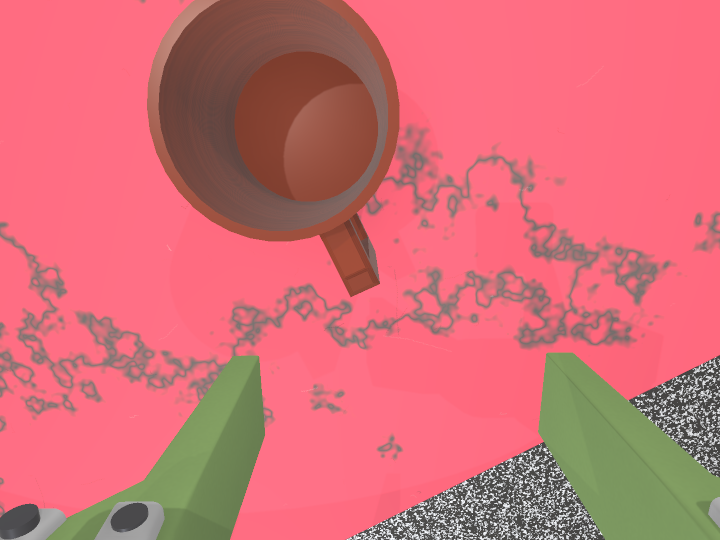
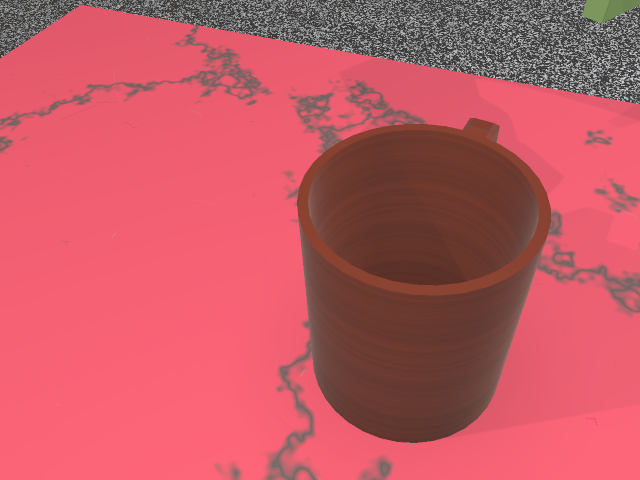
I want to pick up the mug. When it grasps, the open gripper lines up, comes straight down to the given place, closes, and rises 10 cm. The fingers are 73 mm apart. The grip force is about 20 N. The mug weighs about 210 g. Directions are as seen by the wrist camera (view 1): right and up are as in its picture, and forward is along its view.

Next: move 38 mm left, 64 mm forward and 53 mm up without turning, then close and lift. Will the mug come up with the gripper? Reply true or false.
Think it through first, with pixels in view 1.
Open fingertips: [202, 219] and [383, 217]
Their height above the table: 53 mm
Way in: clear.
The fingers overlap it by 36 mm from their tips.
Width at the pads: 56 mm
Once gripped, the pads press on it head-on.
Weight: about 210 g
Center of mass: [303, 140], 28 mm horizontally from the middle of where it's gripped
The pads can hold that.
Answer: true
